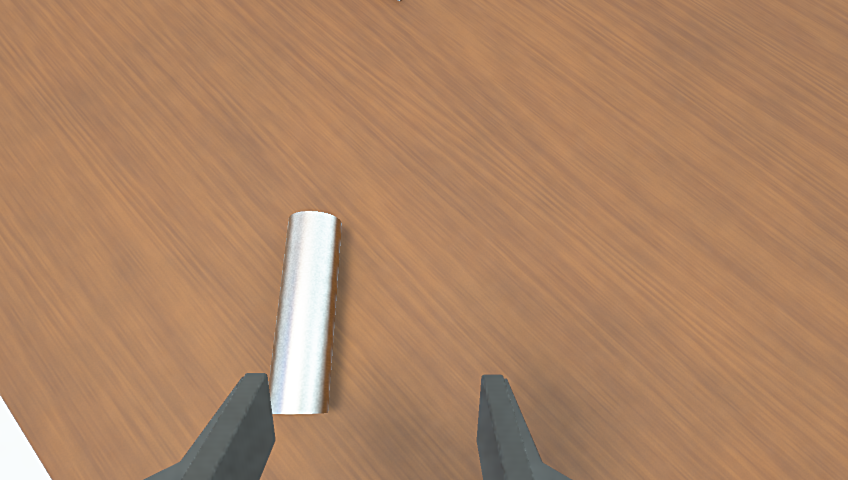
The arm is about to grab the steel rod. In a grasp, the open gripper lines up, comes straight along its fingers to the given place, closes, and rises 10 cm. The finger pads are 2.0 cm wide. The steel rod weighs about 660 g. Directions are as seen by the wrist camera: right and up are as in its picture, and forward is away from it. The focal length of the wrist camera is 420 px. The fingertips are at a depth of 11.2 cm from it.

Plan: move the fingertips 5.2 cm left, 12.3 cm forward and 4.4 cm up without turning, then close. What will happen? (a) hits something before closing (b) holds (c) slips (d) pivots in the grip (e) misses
c

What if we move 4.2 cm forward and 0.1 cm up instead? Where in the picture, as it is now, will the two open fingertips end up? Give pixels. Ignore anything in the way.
(313, 358) and (463, 359)

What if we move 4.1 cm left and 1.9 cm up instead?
(118, 335) and (326, 337)

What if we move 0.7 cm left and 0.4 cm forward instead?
(253, 401) and (452, 402)

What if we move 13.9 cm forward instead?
(356, 314) and (448, 315)

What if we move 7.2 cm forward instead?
(331, 341) and (457, 342)

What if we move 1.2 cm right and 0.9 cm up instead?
(318, 374) and (524, 375)
